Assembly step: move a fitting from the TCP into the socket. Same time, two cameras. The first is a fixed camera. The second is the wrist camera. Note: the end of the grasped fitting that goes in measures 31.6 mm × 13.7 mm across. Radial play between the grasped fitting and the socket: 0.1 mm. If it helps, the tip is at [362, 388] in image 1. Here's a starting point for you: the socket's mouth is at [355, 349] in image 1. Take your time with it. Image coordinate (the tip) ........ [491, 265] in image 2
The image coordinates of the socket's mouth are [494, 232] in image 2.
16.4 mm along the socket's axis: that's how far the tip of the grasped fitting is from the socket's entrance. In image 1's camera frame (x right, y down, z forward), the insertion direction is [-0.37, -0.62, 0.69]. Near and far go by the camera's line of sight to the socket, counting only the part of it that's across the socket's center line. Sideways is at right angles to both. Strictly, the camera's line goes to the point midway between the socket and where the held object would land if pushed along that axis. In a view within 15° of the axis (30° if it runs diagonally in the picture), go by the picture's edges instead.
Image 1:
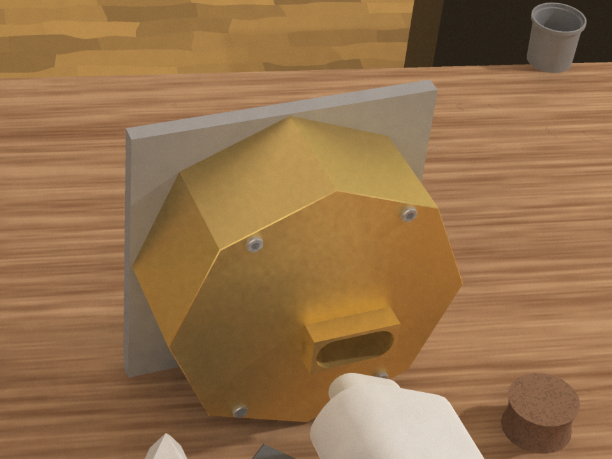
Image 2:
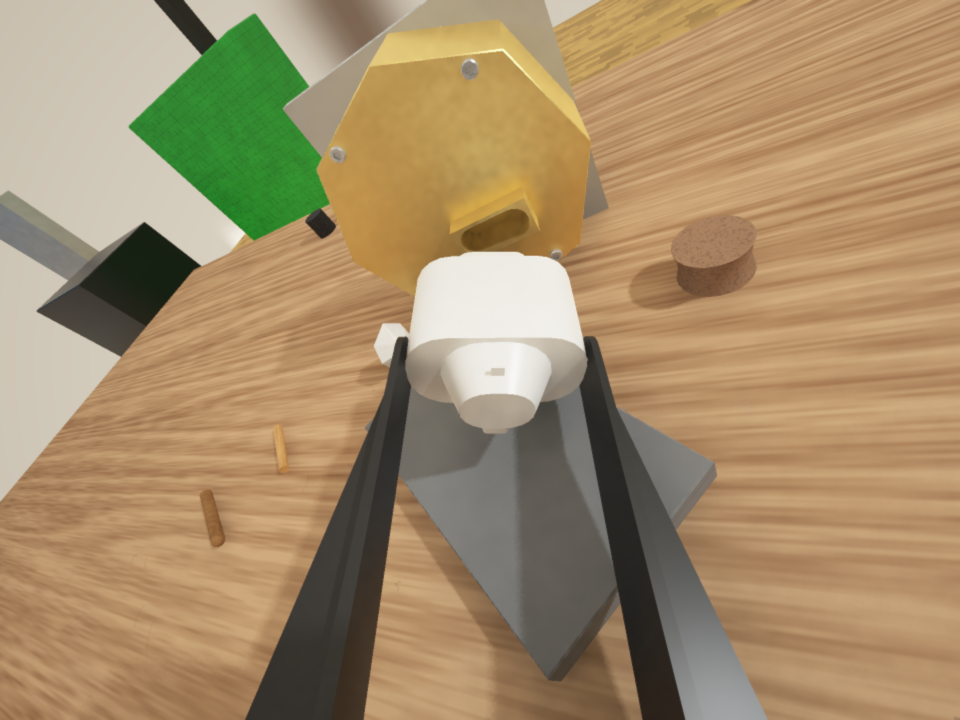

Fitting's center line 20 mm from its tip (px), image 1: [384, 427]
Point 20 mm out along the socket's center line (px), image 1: [376, 386]
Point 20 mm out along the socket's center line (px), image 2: [495, 260]
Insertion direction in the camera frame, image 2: [0.00, -0.76, 0.65]
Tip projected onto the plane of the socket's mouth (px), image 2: [491, 242]
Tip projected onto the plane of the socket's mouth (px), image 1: [345, 358]

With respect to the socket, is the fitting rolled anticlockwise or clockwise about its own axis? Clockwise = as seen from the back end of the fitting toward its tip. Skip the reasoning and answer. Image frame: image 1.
Clockwise

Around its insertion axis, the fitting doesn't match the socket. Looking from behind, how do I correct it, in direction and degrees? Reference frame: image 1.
Counter-clockwise by 28°

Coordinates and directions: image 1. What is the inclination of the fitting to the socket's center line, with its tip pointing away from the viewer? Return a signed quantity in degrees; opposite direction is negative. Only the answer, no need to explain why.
0

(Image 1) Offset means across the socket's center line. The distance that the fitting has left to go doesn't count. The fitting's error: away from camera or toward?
Away from the camera.

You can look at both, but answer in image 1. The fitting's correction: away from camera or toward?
Toward the camera.
